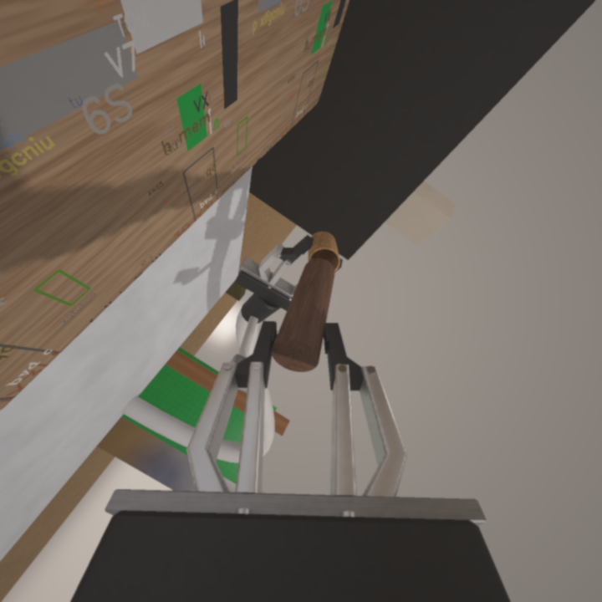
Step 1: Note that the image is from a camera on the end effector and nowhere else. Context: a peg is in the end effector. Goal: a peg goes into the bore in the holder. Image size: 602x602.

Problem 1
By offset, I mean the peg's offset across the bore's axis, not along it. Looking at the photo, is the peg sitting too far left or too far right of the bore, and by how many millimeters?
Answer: Too far left, 5.7 mm

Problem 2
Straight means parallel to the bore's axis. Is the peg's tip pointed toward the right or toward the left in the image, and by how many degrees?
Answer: Toward the right, 11°

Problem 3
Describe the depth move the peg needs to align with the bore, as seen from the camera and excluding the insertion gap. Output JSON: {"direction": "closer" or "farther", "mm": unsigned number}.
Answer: {"direction": "farther", "mm": 2.9}

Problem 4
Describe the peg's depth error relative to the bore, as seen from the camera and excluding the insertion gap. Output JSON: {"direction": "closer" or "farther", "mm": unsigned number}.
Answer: {"direction": "closer", "mm": 2.9}
